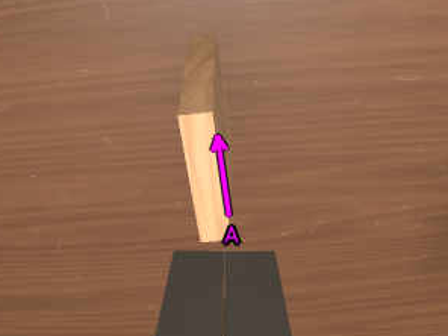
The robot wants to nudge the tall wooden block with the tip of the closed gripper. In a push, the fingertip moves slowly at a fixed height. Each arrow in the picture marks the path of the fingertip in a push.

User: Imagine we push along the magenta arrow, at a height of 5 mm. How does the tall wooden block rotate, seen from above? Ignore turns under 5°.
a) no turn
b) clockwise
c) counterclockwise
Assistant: a
